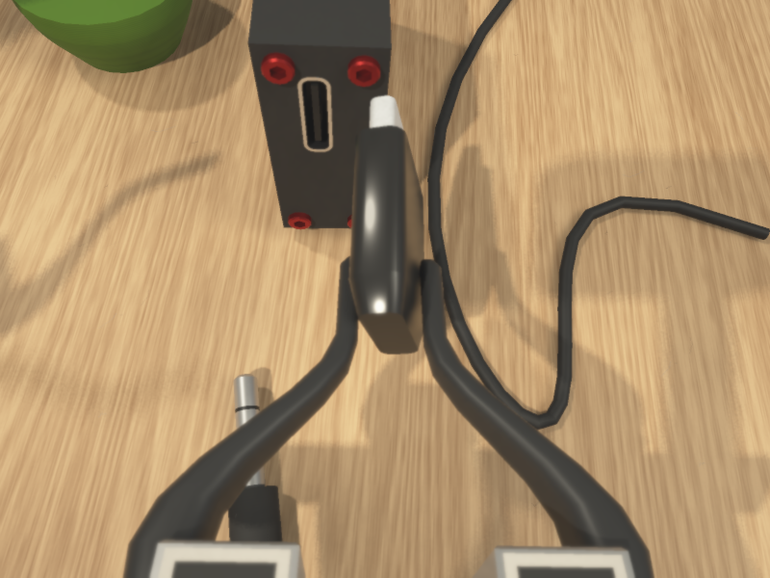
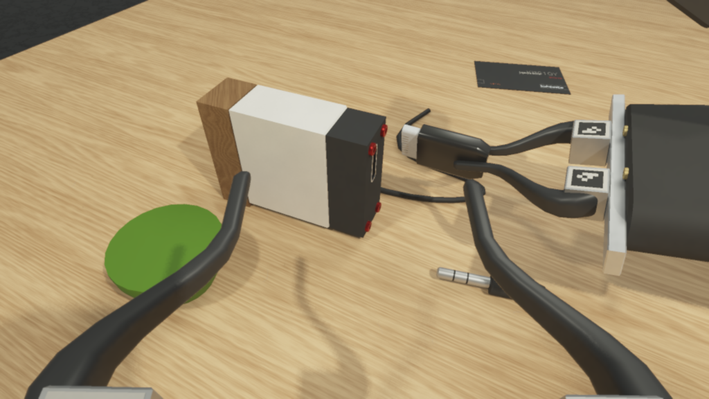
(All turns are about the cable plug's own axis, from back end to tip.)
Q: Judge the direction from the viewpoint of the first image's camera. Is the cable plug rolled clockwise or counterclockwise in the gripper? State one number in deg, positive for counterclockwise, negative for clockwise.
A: 15
